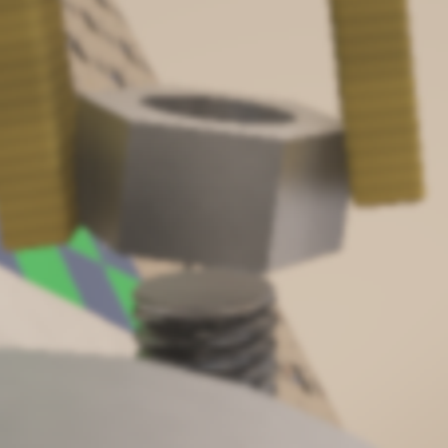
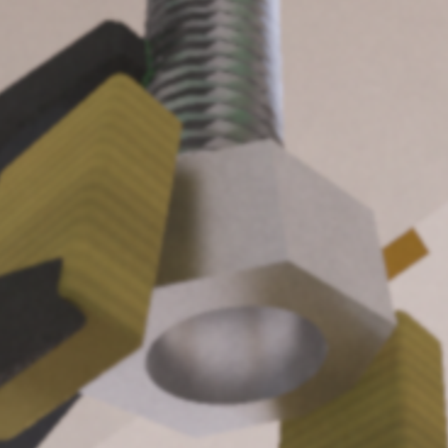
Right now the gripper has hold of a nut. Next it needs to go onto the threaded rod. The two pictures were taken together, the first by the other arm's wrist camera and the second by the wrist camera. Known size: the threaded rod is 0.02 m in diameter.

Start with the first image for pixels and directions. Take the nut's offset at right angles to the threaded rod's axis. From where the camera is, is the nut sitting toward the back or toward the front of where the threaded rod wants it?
back
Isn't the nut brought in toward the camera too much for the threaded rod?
No
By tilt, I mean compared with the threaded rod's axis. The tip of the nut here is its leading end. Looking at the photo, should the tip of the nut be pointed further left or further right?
It should be pointed further right.
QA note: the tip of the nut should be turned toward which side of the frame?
Right
